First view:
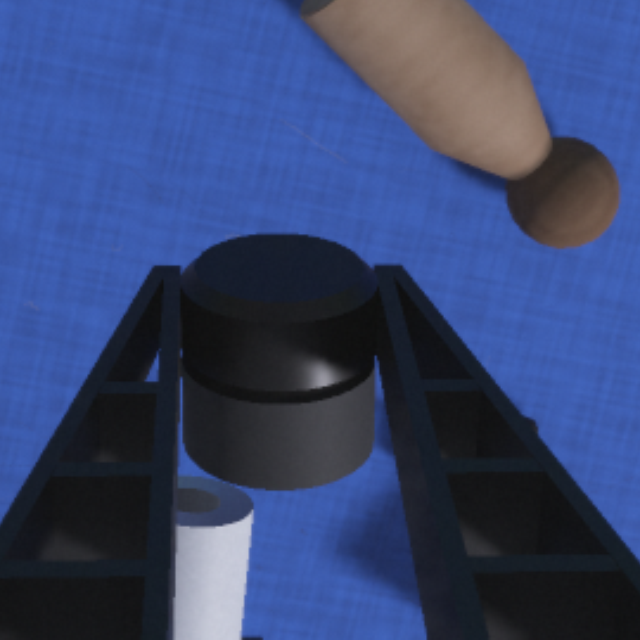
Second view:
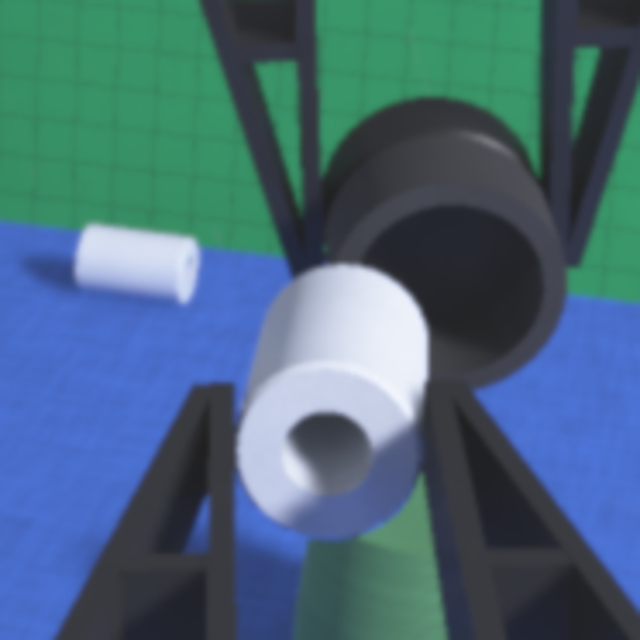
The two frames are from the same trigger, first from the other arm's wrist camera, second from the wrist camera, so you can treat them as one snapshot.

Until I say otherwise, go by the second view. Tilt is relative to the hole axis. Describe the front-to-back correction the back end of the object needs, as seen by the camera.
Leaning away from the camera

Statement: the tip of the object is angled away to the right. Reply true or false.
true

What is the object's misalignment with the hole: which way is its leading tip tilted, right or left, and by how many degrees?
Right, 5 degrees

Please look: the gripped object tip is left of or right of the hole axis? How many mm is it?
left, 11.3 mm

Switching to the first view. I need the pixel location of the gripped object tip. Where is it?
(190, 500)

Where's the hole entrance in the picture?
(278, 437)

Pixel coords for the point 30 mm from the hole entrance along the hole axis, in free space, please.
(277, 635)

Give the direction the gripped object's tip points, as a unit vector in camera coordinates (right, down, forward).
[0.10, -0.99, -0.11]

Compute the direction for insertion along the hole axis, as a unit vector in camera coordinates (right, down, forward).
[0.00, -0.96, -0.28]

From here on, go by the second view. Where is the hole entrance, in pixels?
(449, 291)

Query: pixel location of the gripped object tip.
(343, 345)

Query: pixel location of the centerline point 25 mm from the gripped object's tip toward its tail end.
(328, 445)

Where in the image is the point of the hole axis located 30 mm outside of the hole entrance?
(483, 452)

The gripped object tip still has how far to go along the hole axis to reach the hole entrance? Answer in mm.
9.3 mm

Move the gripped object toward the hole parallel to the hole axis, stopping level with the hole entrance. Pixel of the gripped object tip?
(338, 299)

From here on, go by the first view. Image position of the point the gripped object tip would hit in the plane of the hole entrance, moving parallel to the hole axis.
(190, 437)
